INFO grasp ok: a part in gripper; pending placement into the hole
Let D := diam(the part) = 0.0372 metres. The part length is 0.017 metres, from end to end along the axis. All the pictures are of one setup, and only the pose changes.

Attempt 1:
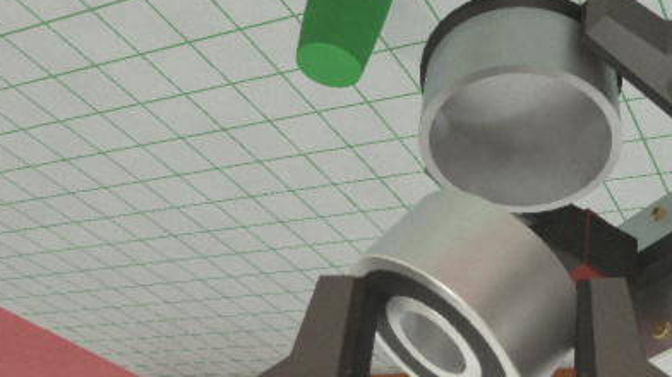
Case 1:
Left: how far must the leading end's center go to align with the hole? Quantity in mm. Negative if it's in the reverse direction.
-4

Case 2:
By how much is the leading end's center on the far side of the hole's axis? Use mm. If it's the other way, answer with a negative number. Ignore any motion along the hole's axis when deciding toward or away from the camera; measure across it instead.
-2

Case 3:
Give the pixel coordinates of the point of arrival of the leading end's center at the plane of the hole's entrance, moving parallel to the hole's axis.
(499, 138)

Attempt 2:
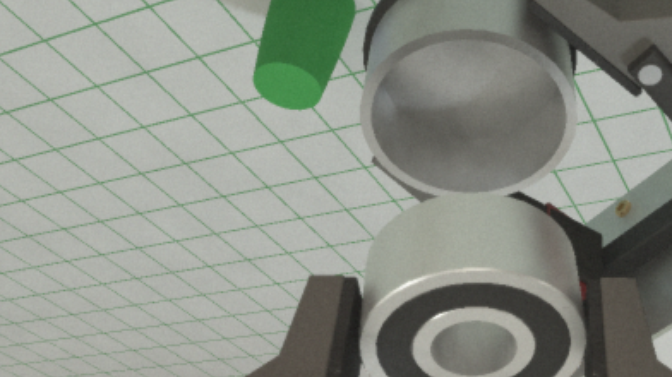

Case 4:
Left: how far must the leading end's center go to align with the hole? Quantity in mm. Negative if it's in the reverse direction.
1

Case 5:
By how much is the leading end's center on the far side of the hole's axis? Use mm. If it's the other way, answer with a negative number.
11

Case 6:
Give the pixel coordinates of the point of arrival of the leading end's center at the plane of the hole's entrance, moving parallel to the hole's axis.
(473, 163)

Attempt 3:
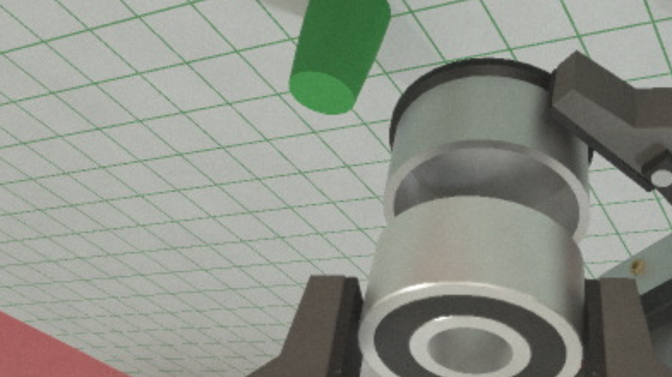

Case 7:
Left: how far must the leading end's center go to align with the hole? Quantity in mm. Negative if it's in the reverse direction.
-1

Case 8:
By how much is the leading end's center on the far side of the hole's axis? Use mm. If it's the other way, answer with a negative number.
-10

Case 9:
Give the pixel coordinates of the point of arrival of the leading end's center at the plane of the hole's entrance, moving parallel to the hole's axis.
(485, 182)

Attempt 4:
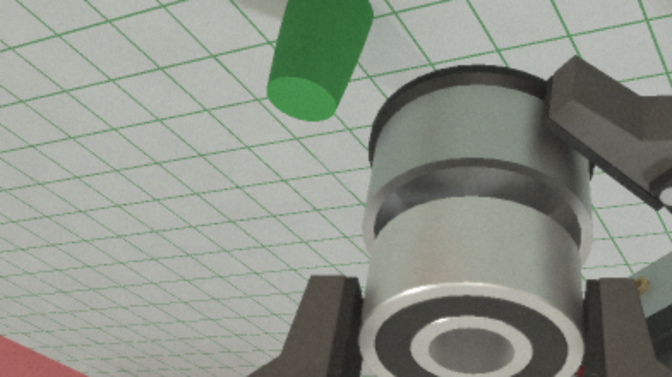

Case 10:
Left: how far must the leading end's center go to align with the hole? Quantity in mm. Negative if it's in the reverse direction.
0

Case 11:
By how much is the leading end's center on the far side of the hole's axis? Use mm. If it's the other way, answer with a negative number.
0

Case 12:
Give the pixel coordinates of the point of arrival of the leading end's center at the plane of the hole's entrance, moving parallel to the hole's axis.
(477, 239)

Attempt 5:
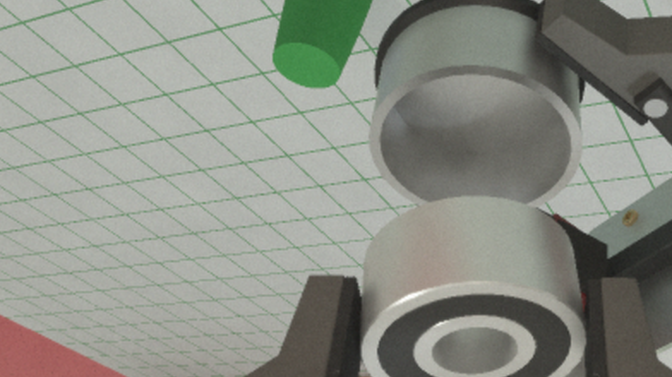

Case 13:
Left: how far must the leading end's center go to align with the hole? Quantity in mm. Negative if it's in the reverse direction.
0

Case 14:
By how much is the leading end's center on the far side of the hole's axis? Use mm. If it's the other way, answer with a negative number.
2

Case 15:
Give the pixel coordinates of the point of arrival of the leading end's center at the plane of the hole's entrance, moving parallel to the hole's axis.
(476, 158)

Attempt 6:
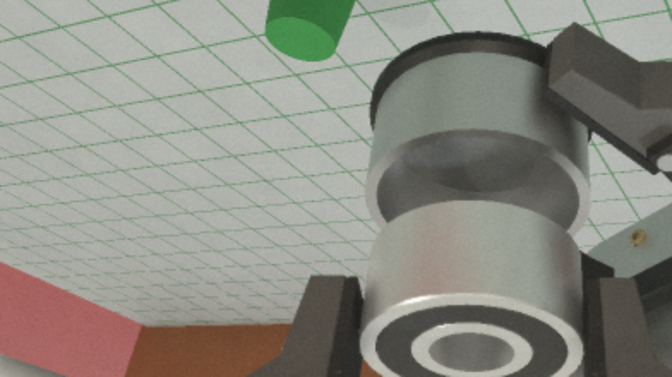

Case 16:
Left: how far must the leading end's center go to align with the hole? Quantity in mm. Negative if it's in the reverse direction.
0

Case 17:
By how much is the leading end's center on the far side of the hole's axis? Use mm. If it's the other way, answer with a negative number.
0

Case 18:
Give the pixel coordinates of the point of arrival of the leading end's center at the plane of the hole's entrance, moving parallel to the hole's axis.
(479, 203)

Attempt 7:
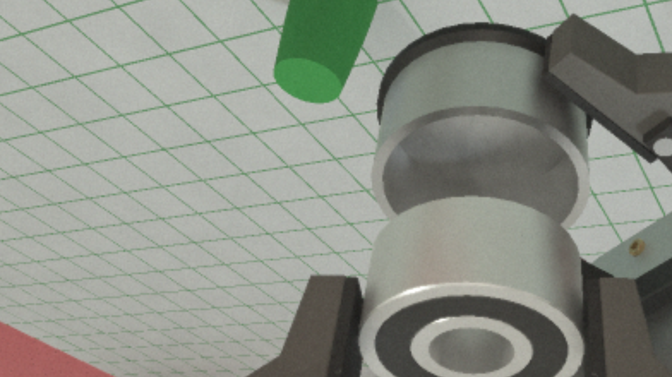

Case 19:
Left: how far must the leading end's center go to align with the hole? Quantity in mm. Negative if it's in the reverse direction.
0

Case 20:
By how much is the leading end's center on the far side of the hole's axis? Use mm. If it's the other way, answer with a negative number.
0

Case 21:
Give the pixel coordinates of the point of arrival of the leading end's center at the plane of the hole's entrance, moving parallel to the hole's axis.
(480, 188)

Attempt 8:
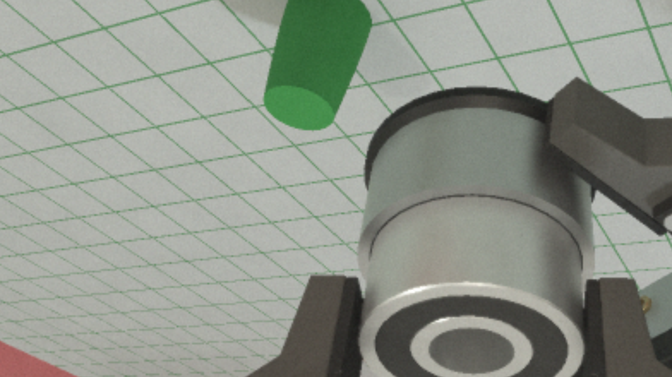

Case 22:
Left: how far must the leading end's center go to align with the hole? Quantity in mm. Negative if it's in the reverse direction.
0

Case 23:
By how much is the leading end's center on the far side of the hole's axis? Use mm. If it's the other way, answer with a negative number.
0

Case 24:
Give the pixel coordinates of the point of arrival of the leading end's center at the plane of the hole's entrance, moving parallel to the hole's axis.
(476, 266)
